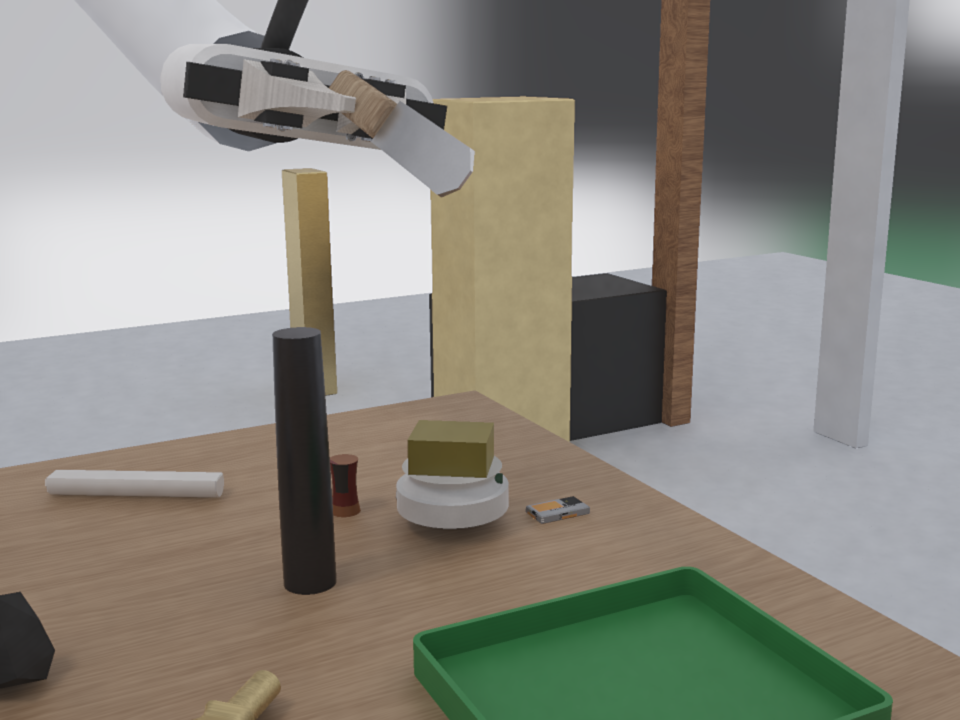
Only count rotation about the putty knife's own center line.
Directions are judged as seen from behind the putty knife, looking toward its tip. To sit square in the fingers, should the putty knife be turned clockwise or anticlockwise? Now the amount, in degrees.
Clockwise, 25.0°
